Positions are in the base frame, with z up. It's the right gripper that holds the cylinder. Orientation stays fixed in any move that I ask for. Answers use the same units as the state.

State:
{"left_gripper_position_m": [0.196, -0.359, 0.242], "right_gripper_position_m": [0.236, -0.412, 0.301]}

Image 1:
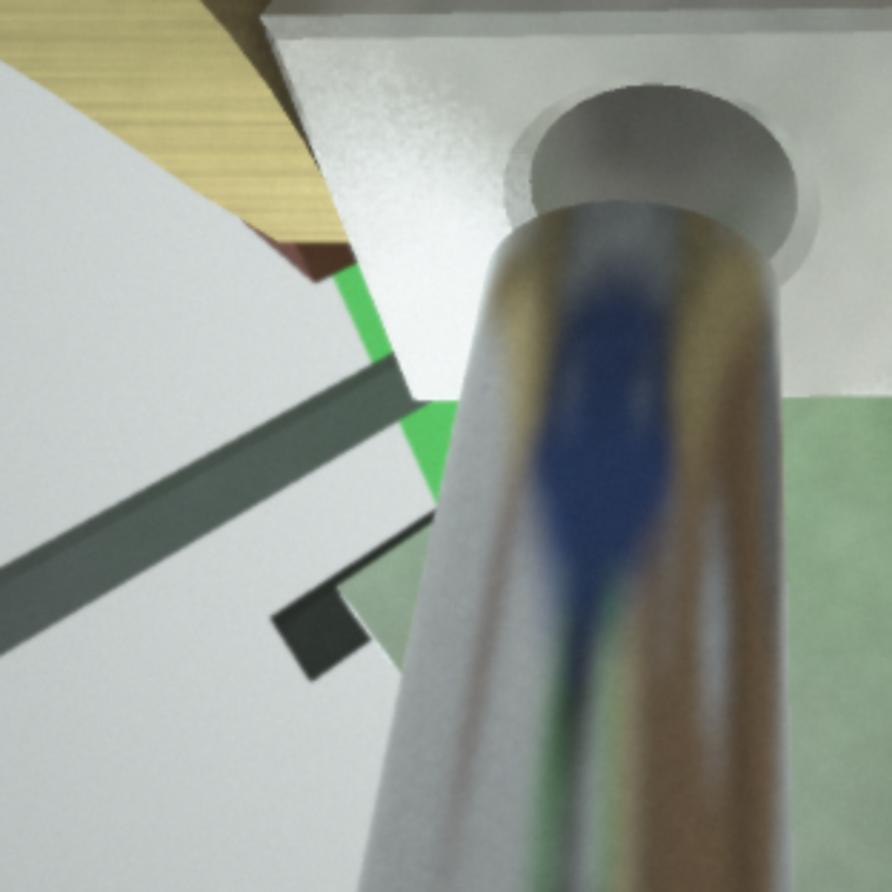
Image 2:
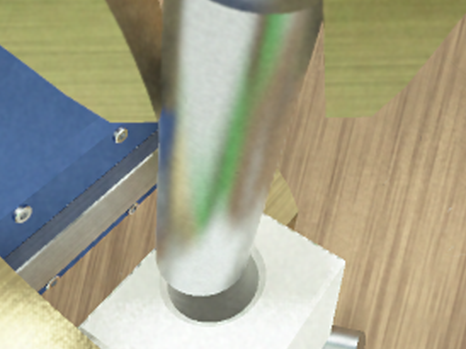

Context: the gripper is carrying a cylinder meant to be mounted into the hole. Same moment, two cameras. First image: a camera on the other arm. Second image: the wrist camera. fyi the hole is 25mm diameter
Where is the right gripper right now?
[0.236, -0.412, 0.301]
